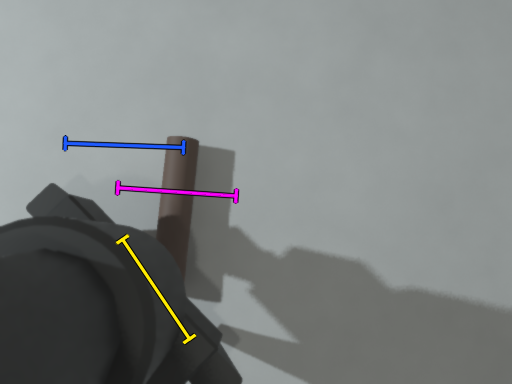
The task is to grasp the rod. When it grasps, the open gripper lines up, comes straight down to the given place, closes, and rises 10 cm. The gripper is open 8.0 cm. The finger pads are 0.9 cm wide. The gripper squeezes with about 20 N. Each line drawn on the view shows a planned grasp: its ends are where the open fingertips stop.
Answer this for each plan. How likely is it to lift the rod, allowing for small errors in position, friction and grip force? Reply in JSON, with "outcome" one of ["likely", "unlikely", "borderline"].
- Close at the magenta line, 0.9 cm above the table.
{"outcome": "likely"}
